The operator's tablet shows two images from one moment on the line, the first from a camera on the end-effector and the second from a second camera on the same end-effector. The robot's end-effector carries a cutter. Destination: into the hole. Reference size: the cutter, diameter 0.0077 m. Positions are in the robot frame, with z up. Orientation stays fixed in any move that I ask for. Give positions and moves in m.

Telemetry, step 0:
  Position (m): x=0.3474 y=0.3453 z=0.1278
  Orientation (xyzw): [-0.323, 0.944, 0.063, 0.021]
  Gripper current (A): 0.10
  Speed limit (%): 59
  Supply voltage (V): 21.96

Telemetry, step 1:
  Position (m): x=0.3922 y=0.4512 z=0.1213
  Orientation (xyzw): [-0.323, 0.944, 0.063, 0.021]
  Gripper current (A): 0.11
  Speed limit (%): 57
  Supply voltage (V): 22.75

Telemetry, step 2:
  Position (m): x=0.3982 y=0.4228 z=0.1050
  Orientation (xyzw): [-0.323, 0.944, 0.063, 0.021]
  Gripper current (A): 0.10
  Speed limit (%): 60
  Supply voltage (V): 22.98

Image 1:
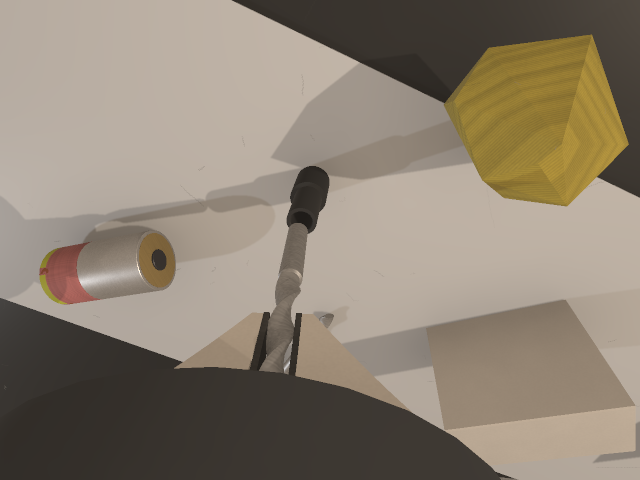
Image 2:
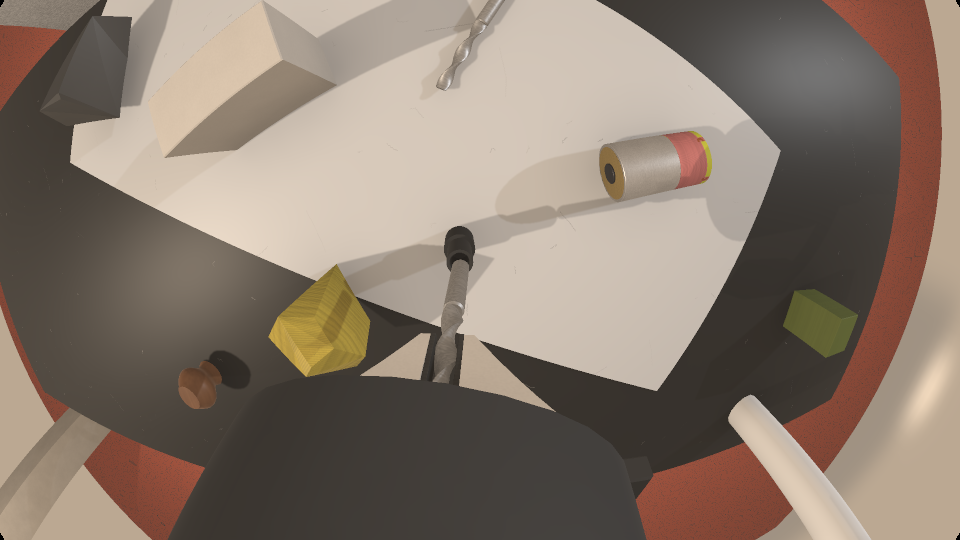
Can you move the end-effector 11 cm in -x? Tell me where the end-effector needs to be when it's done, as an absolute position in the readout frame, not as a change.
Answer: x=0.2882 y=0.4228 z=0.1050
